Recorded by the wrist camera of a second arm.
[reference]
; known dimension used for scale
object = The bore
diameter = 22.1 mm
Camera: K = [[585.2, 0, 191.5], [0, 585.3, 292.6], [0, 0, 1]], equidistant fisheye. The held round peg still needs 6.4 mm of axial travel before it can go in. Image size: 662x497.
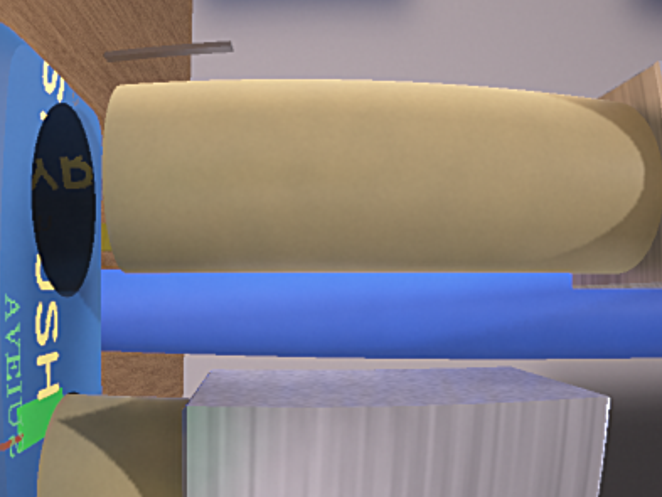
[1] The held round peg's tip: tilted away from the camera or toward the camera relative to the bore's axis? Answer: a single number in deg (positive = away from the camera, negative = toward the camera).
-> -1

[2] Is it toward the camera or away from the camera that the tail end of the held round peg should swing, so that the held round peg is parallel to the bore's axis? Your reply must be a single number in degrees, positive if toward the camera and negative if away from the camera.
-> +1

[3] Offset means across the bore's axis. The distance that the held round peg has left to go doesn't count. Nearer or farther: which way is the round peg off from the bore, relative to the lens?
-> Farther

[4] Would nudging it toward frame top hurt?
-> Yes

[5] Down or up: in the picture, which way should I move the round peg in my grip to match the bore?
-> down
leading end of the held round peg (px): [126, 179]
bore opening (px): [68, 199]
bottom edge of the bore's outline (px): [73, 295]
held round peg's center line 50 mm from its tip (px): [546, 183]
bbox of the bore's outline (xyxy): [31, 102, 95, 296]
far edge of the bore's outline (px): [95, 197]
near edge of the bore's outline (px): [31, 203]
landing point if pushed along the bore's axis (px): [73, 181]
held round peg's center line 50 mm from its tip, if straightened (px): [550, 183]
